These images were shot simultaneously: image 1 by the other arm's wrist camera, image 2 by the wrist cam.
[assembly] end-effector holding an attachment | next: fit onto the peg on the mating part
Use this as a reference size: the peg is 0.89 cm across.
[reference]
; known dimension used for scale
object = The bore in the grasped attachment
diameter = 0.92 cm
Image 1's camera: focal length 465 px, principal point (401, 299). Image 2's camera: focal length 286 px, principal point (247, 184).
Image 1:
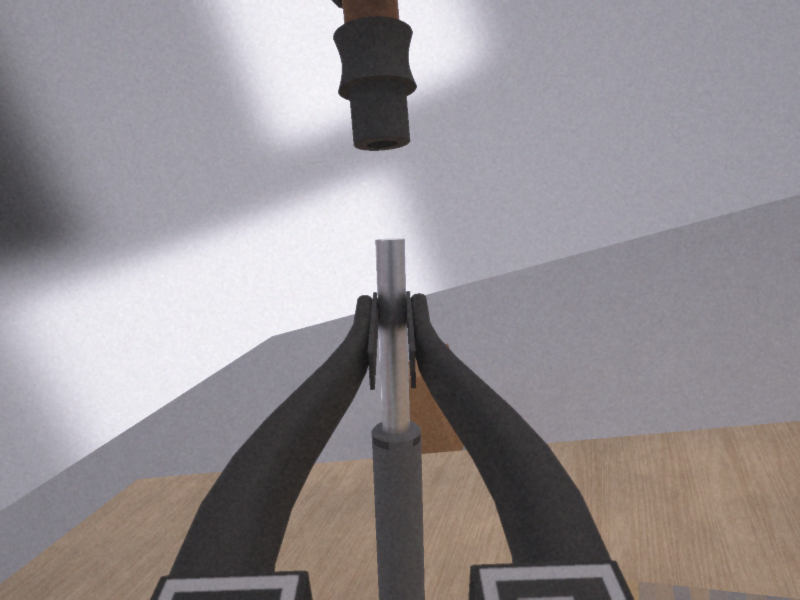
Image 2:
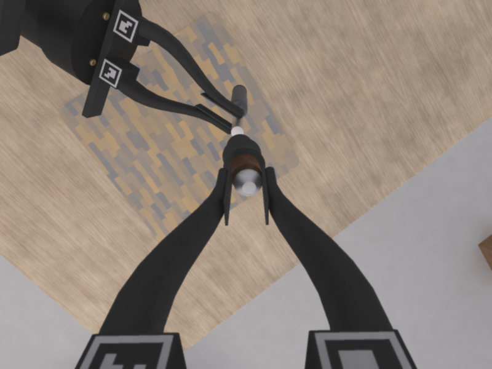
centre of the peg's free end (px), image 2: (237, 132)
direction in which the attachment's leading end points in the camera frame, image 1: [0.08, 0.99, 0.10]
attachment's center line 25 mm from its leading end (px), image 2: (243, 163)
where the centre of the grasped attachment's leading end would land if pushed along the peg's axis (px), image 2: (240, 131)
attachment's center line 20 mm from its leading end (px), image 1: (376, 72)
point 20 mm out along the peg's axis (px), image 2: (236, 142)
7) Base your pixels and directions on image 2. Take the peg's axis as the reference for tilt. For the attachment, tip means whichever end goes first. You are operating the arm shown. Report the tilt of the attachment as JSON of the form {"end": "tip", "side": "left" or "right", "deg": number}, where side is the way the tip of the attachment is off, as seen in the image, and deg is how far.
{"end": "tip", "side": "left", "deg": 5}
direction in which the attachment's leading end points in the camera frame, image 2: [-0.11, -0.49, 0.87]
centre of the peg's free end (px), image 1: (389, 239)
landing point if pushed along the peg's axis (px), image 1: (385, 239)
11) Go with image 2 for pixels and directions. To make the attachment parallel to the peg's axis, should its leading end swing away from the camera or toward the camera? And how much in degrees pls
1 degree toward
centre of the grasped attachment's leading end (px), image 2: (239, 146)
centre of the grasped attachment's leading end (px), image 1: (382, 144)
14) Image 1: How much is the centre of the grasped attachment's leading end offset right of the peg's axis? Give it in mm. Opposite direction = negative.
-1.3
